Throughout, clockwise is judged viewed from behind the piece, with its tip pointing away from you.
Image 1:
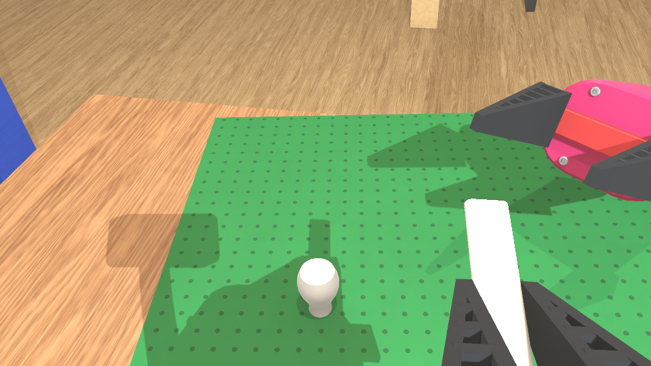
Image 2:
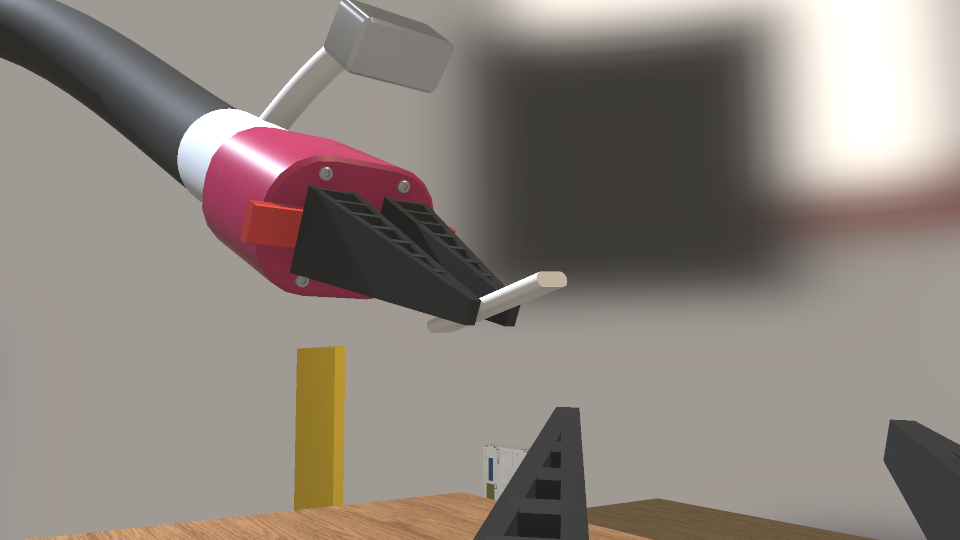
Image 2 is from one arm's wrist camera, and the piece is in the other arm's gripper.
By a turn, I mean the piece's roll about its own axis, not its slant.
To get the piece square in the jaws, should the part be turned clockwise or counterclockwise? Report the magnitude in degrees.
4° counterclockwise
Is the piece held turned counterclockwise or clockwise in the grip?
clockwise
